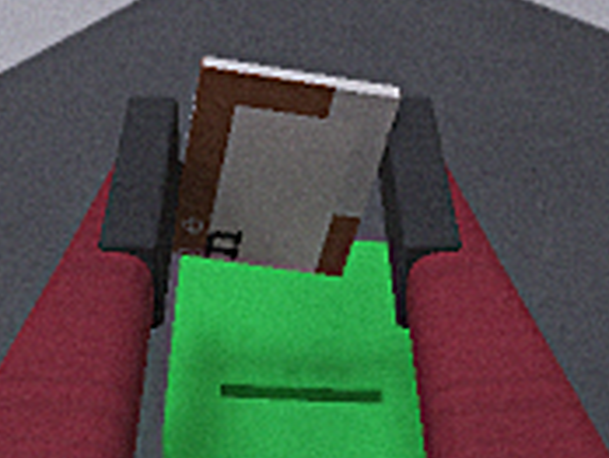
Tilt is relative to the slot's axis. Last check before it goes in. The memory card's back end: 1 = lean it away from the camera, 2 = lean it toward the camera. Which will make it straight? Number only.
1
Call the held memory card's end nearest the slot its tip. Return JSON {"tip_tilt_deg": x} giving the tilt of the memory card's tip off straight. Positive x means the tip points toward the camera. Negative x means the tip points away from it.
{"tip_tilt_deg": -2}
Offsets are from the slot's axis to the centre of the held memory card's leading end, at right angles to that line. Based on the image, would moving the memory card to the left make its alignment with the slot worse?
Yes
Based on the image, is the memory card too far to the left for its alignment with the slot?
Yes
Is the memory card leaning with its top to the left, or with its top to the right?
Top to the right
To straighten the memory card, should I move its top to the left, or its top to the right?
Top to the left
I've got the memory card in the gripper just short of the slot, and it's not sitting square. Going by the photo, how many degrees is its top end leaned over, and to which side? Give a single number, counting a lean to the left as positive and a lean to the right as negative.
-7°
